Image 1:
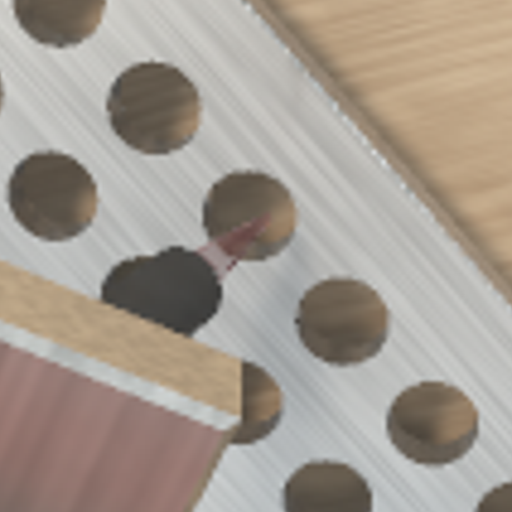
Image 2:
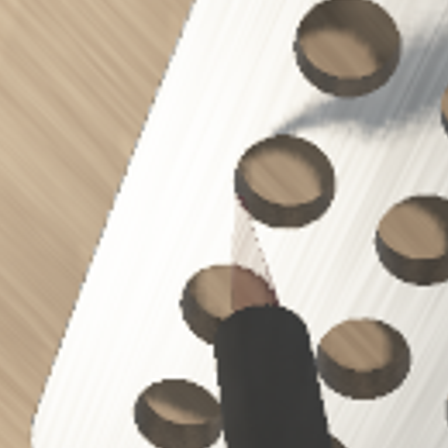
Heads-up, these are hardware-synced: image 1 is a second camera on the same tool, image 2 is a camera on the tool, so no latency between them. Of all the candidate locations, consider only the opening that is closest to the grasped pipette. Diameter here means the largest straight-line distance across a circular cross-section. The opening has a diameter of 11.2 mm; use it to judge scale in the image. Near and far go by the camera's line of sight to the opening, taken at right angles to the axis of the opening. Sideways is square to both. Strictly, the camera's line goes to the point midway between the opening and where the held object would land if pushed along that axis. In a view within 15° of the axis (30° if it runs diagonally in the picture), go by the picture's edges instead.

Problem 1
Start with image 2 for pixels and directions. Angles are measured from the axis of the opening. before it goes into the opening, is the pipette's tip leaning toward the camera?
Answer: yes
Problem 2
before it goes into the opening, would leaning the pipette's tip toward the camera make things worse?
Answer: yes
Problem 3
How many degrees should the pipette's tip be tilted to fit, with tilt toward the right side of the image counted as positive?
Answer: 13°
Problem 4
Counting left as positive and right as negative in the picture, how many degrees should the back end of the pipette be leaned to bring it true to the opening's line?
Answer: 13°
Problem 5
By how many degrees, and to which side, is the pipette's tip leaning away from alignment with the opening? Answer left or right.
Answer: 13 degrees, left
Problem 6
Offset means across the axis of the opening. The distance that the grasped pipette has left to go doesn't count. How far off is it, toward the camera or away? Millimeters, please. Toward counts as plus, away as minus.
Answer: +1.0 mm
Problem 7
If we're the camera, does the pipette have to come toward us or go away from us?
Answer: away from us
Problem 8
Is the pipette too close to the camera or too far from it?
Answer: Too close
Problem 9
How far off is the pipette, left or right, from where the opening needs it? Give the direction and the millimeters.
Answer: 4.3 mm left
